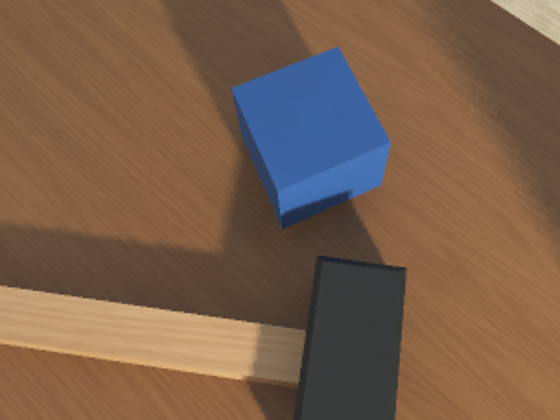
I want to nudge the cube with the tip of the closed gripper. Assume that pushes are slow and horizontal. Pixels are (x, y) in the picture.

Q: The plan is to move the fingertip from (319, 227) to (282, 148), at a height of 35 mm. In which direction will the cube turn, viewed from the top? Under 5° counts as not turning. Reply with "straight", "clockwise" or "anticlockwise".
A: clockwise
